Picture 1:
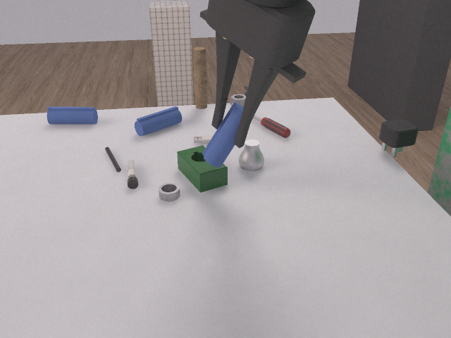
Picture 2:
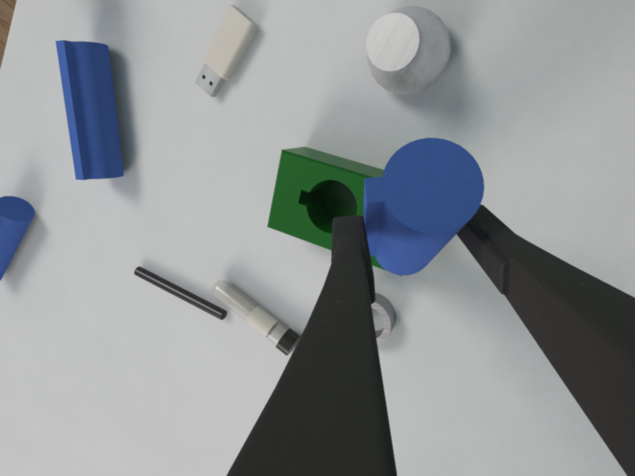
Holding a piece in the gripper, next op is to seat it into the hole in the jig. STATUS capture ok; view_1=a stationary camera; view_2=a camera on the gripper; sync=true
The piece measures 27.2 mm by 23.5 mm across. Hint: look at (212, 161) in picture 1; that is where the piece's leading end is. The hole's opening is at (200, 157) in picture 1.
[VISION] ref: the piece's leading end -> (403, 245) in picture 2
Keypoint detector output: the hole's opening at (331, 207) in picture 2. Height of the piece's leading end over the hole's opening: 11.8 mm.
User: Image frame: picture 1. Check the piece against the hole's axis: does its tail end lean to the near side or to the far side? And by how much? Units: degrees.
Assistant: far side, 5°

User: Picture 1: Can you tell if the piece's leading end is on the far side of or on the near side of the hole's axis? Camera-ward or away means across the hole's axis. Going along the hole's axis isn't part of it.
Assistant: near side

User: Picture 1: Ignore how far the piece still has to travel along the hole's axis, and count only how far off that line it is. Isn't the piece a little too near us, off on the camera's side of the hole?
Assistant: Yes

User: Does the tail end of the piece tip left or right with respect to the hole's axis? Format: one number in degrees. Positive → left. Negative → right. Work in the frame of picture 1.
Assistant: -31

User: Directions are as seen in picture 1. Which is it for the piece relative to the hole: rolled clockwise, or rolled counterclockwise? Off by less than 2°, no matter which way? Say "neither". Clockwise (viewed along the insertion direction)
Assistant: counterclockwise

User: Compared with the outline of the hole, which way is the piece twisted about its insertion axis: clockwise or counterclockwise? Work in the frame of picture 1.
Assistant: It's twisted counterclockwise.
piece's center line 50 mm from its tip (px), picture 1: (234, 126)
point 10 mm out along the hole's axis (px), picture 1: (200, 150)
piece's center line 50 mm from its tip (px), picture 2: (419, 210)
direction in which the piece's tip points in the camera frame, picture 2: [0.09, 0.21, 0.97]
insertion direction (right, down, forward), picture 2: [0.40, -0.23, 0.89]
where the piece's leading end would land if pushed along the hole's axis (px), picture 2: (409, 238)
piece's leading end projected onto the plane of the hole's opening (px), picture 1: (212, 170)
